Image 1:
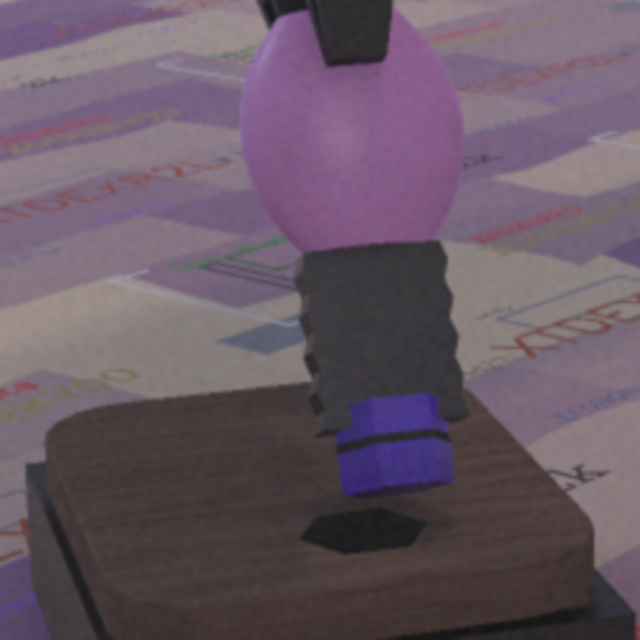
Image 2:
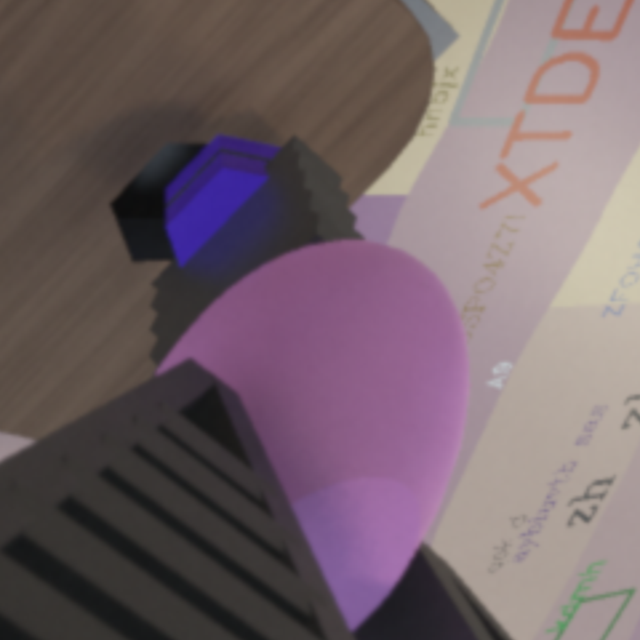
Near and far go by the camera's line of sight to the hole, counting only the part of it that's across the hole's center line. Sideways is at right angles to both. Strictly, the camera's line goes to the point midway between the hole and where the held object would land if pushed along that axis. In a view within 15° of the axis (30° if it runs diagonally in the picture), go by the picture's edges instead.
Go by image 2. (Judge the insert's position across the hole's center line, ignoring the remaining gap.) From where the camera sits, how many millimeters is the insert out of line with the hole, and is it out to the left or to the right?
4.8 mm, to the right
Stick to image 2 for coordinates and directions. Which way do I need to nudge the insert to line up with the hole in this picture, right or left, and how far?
Left, 4.8 mm
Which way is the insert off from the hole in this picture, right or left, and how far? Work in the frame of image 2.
Right, 4.8 mm
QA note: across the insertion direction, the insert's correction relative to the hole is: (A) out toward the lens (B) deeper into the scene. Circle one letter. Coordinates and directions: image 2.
B
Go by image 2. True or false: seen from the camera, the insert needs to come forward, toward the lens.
False
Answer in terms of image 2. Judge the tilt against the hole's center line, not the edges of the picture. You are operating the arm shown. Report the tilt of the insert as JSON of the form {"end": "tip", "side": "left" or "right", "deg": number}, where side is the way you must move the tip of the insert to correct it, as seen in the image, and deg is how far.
{"end": "tip", "side": "left", "deg": 8}
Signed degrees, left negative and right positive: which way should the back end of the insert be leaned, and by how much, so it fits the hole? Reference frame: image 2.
+8°
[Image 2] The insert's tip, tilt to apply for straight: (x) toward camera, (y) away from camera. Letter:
x
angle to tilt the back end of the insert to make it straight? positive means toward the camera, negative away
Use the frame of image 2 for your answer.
-26°
